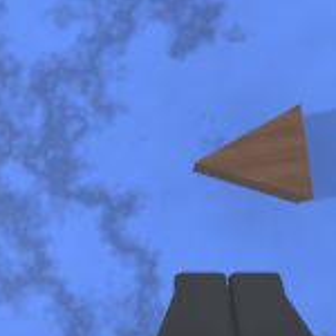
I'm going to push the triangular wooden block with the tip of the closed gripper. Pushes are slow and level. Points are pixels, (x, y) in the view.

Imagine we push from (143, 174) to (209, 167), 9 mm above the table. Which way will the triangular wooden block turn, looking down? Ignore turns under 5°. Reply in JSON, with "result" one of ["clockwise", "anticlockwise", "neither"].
{"result": "neither"}
